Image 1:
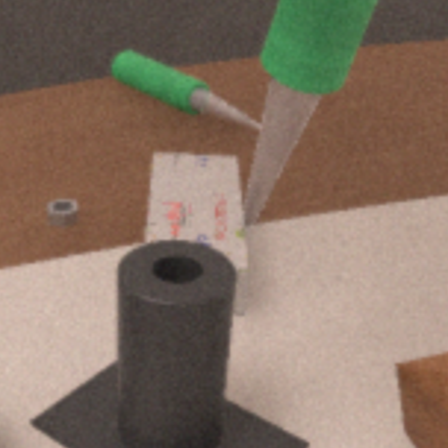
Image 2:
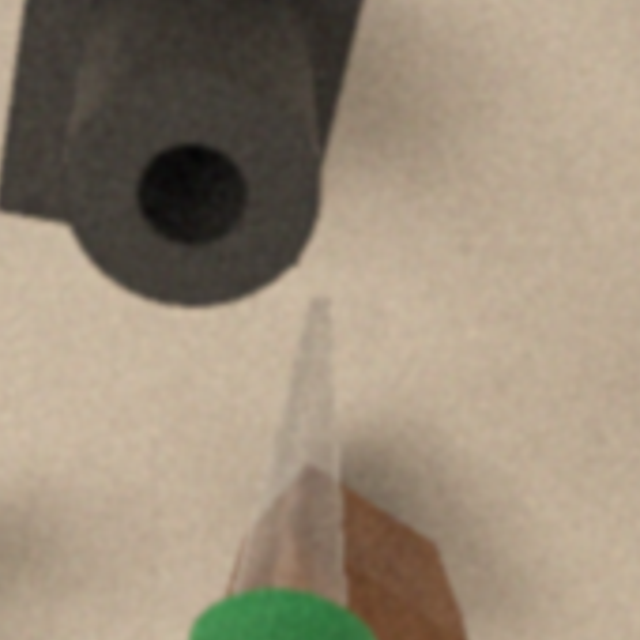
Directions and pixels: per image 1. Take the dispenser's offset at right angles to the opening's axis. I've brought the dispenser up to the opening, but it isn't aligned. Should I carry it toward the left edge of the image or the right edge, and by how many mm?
The left edge, 12.7 mm

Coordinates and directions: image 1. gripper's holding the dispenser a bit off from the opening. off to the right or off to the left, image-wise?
to the right

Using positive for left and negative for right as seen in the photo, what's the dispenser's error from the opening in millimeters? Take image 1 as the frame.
-12.7 mm

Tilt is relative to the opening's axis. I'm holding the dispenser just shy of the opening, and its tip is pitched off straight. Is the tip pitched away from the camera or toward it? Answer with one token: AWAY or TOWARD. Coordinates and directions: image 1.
AWAY

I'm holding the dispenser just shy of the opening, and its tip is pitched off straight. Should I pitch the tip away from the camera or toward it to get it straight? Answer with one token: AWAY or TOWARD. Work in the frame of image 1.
TOWARD

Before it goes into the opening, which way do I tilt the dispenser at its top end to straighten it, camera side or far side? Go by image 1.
Far side

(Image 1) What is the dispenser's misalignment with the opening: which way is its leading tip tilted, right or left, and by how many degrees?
Left, 10.1 degrees

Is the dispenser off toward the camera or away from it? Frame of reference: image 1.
away

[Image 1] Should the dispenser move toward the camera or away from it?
toward
